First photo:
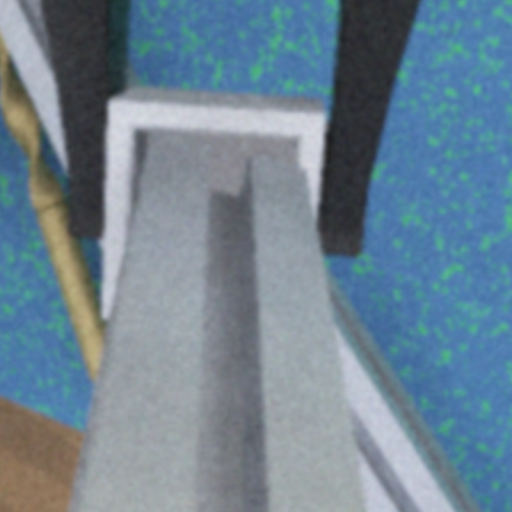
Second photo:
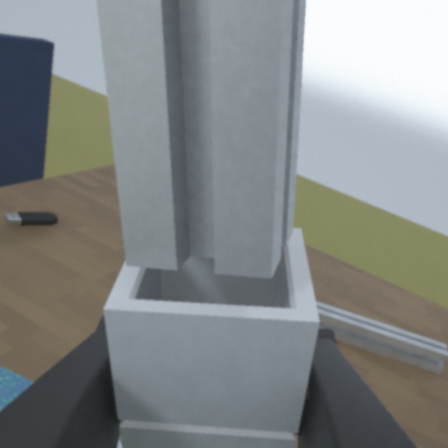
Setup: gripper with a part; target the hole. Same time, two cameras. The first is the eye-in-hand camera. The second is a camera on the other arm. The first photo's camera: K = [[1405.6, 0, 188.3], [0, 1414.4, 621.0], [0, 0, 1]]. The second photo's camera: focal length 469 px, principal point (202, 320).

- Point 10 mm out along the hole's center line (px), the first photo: (205, 231)
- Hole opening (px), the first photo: (210, 220)
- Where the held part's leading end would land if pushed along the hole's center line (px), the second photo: (215, 262)
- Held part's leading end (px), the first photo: (209, 224)
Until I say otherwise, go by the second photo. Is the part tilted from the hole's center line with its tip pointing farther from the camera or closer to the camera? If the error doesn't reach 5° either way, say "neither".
Closer
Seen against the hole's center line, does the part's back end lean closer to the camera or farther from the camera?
Farther
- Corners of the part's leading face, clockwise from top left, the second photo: (126, 265), (176, 225), (292, 231), (271, 278)
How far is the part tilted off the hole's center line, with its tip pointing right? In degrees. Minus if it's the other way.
3
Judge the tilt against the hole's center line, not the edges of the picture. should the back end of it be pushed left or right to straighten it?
right
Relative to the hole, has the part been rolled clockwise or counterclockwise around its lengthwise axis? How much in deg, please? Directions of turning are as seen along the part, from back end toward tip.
12° clockwise
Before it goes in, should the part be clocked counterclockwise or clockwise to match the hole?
counterclockwise
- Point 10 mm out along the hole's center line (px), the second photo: (218, 199)
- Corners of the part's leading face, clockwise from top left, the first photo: (154, 125), (306, 169), (261, 315), (117, 276)
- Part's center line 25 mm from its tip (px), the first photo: (207, 287)
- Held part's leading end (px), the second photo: (216, 247)
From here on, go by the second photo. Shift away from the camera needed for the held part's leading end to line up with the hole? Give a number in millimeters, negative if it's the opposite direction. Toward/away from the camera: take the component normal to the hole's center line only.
-0.1
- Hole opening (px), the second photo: (216, 262)
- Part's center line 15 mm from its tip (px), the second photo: (214, 140)
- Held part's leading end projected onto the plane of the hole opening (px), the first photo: (210, 221)
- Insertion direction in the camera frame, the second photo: [-0.01, 0.81, 0.59]
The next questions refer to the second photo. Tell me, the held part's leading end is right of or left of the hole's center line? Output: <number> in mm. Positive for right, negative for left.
-0.1
